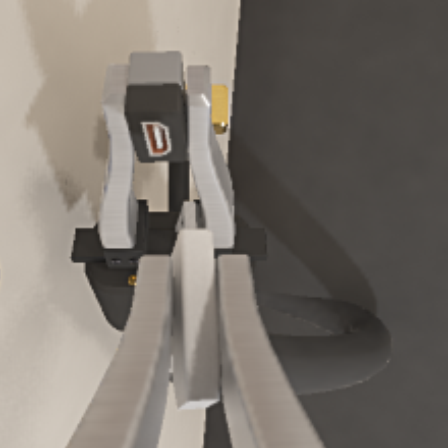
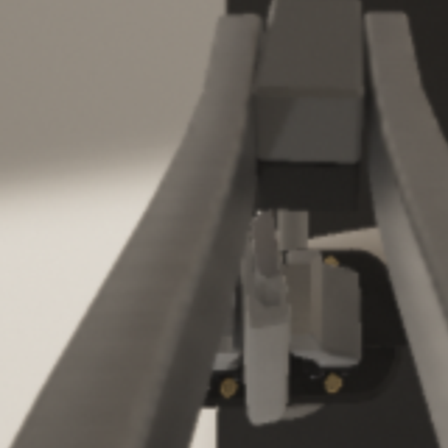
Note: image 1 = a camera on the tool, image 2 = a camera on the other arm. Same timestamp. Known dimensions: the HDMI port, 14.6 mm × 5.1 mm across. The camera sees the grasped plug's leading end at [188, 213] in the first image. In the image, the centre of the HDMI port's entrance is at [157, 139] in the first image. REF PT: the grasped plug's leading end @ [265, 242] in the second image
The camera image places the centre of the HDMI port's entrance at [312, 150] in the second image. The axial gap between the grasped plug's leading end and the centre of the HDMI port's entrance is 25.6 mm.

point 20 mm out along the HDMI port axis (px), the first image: [154, 198]
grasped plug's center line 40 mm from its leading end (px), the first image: [196, 376]
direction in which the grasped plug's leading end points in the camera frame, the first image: [-0.08, -0.85, 0.51]
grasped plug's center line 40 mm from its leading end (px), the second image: [262, 364]
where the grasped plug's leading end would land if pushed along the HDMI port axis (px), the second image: [260, 143]
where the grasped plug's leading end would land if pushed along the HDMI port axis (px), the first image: [188, 135]

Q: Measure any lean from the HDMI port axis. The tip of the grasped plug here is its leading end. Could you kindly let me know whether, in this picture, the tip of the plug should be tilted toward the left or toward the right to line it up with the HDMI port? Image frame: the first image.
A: The tip should be tilted toward the right.

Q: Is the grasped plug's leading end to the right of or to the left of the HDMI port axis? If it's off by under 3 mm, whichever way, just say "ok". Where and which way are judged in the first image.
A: right

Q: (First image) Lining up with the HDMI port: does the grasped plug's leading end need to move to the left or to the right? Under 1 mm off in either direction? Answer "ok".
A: left

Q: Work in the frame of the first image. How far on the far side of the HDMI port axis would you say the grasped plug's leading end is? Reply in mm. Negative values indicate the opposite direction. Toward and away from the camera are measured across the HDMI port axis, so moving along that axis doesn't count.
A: -2

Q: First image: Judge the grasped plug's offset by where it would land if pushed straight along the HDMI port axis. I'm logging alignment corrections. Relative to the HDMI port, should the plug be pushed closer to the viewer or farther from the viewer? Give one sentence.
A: It should be pushed farther from the viewer.

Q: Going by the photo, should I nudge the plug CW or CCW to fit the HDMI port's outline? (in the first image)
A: Nudge it 13° CCW.

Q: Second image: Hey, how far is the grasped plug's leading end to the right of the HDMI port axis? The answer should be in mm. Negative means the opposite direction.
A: -9

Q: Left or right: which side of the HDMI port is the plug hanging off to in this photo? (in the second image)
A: left
